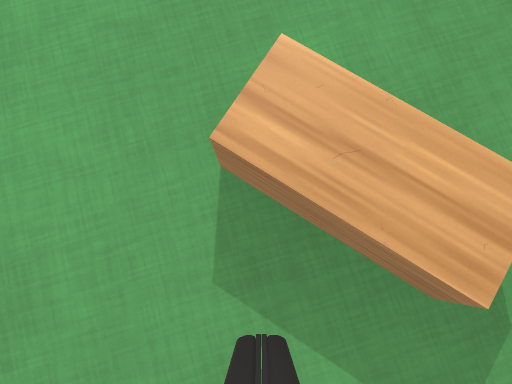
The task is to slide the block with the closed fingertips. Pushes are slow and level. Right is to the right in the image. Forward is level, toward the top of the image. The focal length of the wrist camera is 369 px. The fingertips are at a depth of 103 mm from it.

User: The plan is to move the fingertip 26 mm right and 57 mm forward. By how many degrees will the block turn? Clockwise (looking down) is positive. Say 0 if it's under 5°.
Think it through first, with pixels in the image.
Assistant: The push goes from (261, 341) to (344, 145).
In the image, it goes mostly up.
The center of mass is at (361, 173).
The push's line passes left of the center of mass.
Pushing up, left of the center of mass, turns it clockwise.
Answer: 19
